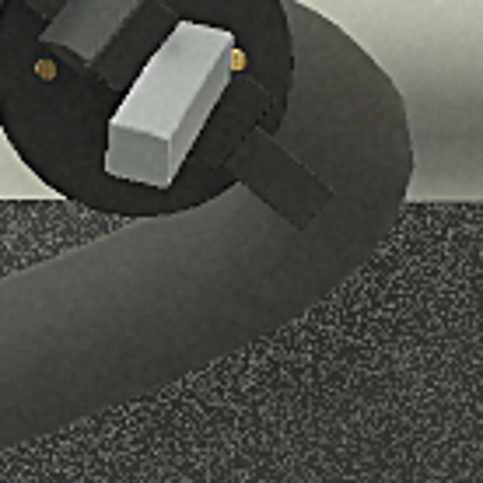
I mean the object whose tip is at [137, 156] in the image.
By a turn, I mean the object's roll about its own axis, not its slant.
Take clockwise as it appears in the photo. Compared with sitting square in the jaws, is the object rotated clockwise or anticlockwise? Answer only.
Anticlockwise
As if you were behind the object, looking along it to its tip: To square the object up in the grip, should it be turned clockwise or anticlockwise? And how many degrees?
31.9° anticlockwise
